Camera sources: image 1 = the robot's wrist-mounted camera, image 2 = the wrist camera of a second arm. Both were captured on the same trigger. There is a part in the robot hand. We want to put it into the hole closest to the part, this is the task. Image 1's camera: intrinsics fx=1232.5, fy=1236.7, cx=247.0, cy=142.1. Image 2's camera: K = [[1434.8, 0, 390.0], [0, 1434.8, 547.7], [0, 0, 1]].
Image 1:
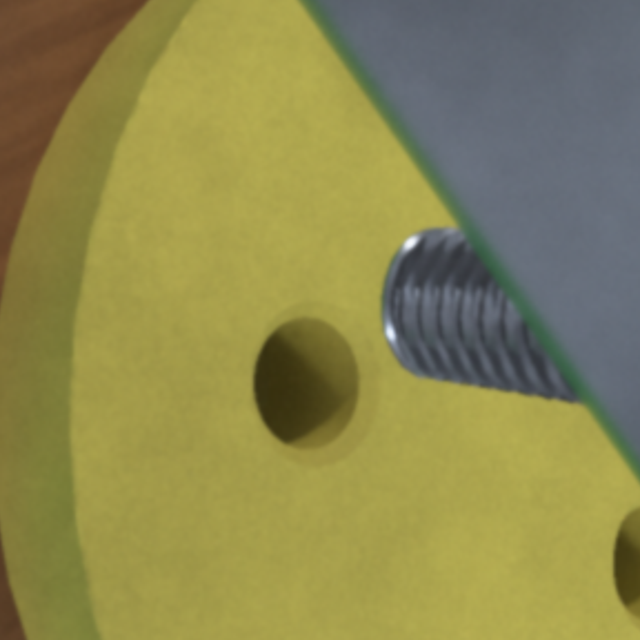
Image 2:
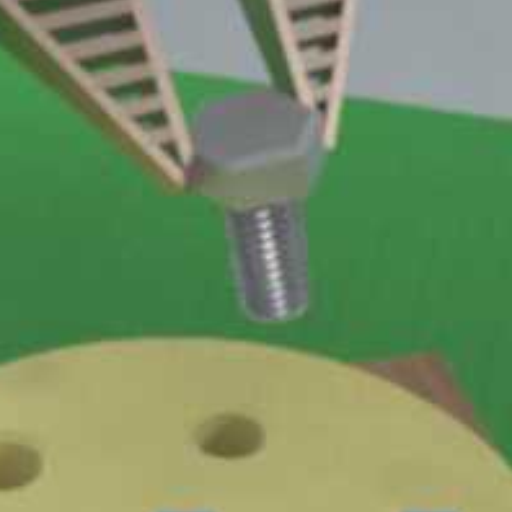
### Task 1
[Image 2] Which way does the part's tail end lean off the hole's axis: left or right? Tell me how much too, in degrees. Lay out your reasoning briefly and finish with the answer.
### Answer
Tip at (275,300)
30 mm back along its center line: (259,183)
If it were straight, that would be at (280,175)
The difference has a component of 20.9 px left
At about 4.99 px/mm, that's 20.9 / 4.99 = 4.2 mm
Its tail end leans asin(4.2 / 30) = 8° that way, so its tip points right
Answer: Left, 8°

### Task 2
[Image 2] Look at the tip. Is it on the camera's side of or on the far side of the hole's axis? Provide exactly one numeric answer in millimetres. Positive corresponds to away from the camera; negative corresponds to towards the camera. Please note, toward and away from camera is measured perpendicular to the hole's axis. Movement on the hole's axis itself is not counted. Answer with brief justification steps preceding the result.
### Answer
Image 2: tip at (275,300), hole at (229,429)
Image 1: tip at (430,301), hole at (316,382)
Let g be the gap along the axis, d the offset away from image 2's camera, and s the offset to the right in image 2
s ≈ 9.6 mm
In image 2 it looks 28.0 mm out along the axis: 0.77 g + 0.64 d - 0.01 s = 28.0
In image 1 it looks 11.8 mm out along the axis: 0.58 g - 0.8 d - 0.14 s = 11.8
Solving: g = 31.3 mm, d = 6.3 mm
Answer: +6.3

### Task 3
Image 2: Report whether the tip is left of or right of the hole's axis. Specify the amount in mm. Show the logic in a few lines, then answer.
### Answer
Tip at (275,300), hole at (229,429)
Gap along the axis ≈ 31.2 mm
Pushed straight in, it lands at (271,412)
Its miss has a component of 42.0 px right
Scale that way ≈ 4.38 px/mm
Offset = 42.0 / 4.38 = 9.6 mm
Answer: Right, 9.6 mm
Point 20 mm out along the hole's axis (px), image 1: (420,383)
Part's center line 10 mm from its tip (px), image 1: (506,309)
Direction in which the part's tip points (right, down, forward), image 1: [-0.63, 0.02, 0.78]
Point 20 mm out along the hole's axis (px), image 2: (230,358)
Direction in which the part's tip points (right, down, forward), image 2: [0.05, 0.65, 0.76]
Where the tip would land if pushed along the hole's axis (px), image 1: (264,314)
